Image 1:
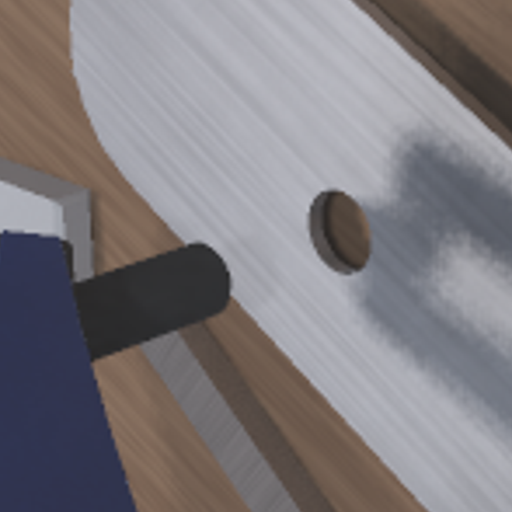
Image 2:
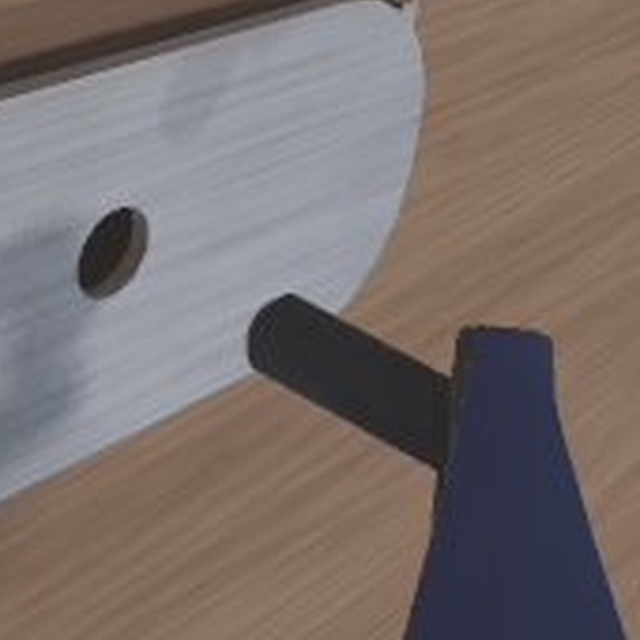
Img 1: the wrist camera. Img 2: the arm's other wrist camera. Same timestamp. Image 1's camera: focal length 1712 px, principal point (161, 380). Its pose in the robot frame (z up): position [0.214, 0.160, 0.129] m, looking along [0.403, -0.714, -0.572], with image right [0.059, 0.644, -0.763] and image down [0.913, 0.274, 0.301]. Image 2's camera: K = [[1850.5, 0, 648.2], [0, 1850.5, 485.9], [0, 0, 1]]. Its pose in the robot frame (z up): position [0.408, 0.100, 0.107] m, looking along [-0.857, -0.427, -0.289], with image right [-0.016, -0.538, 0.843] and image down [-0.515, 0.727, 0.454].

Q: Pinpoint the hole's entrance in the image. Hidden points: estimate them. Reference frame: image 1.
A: (339, 232)

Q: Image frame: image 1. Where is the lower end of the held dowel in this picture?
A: (212, 276)

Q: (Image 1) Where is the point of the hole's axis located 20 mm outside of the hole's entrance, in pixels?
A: (197, 283)

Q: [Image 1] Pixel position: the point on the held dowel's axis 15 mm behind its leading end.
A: (95, 318)

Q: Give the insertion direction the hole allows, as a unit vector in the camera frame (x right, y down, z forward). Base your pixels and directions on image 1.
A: [0.76, -0.30, 0.57]

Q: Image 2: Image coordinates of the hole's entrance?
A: (113, 253)

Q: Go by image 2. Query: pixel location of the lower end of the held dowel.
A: (266, 327)

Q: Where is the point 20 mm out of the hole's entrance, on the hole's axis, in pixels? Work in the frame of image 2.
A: (285, 347)

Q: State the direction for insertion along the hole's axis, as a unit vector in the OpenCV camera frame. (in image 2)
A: [-0.84, -0.45, 0.29]

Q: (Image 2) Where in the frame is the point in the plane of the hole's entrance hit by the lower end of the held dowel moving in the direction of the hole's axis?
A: (118, 246)

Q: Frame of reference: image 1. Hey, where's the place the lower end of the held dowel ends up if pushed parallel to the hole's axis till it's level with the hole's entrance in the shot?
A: (334, 232)

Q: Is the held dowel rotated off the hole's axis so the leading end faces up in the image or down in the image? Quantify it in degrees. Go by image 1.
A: 0 deg

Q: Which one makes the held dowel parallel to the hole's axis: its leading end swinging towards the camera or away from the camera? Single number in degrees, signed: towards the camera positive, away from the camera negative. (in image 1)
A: 0
